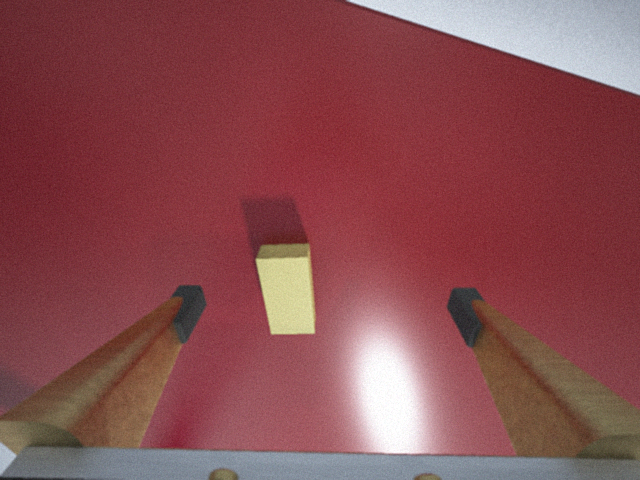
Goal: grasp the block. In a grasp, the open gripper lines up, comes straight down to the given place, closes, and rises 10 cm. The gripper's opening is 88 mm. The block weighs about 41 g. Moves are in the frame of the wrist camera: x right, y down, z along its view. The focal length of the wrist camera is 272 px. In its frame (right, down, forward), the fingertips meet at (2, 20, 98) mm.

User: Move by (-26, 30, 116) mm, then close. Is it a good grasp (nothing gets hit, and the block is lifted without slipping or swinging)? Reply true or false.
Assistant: true
